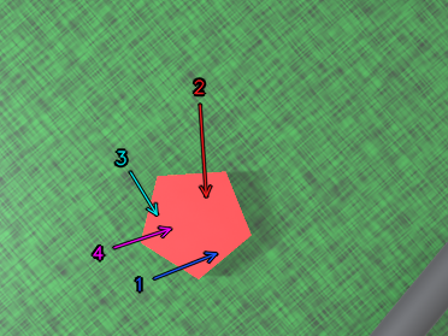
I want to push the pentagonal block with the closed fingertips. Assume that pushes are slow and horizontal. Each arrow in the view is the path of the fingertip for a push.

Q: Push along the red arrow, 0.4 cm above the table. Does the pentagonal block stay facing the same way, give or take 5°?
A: No
